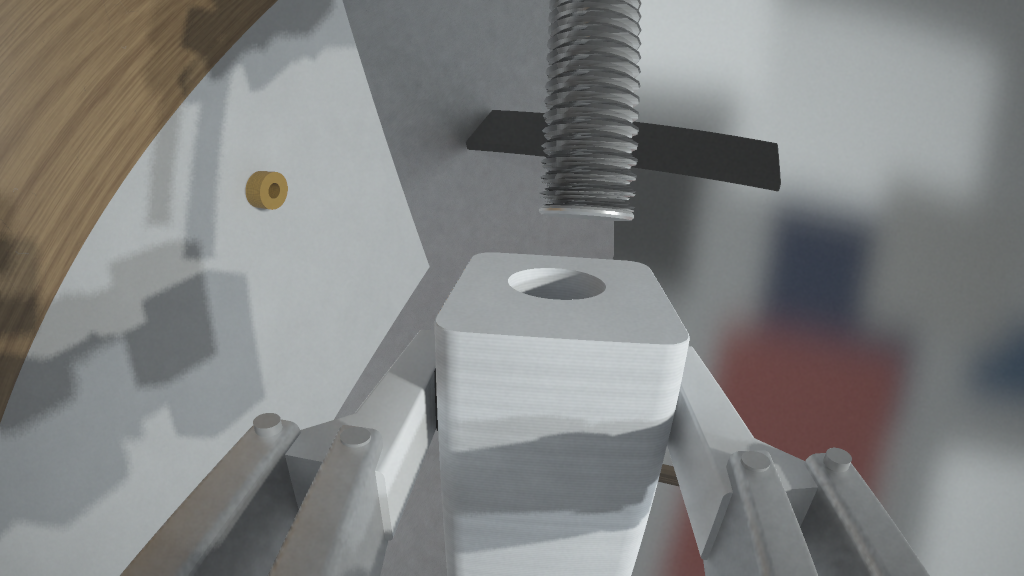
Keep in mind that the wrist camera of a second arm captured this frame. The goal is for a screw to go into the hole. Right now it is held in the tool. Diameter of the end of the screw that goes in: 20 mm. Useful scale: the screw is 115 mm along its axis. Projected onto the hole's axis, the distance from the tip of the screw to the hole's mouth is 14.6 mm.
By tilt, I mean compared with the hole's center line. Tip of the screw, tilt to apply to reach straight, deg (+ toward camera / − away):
-13°
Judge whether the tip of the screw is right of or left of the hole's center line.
Right
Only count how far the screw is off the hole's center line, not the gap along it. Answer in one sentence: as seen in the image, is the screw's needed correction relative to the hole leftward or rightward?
Its needed correction is leftward.
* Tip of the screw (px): (586, 217)
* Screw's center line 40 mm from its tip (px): (594, 31)
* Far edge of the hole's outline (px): (559, 268)
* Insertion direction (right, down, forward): [-0.04, 0.94, 0.33]
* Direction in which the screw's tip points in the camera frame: [-0.06, 0.99, 0.11]
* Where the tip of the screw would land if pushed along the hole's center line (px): (580, 286)
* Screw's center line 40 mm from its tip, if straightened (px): (596, 18)
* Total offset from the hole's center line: 5 mm
